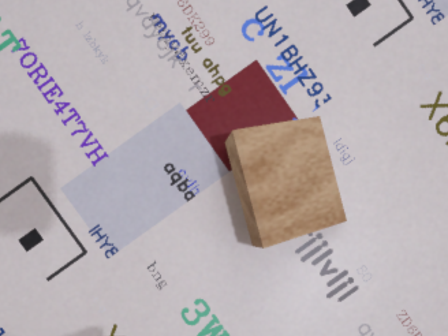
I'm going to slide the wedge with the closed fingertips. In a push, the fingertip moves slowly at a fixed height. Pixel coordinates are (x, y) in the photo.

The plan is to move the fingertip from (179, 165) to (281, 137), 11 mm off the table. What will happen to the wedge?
It slides, and turns clockwise by about 40° (seen from above).
